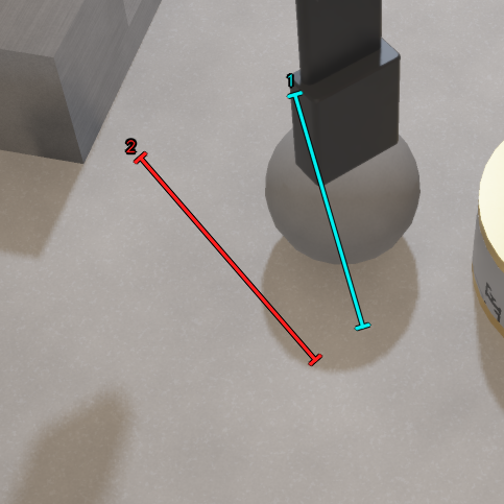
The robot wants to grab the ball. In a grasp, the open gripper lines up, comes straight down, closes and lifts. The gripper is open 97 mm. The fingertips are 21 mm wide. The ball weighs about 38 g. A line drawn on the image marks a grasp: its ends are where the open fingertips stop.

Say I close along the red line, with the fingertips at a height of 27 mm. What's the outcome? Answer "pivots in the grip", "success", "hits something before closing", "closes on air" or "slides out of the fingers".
closes on air
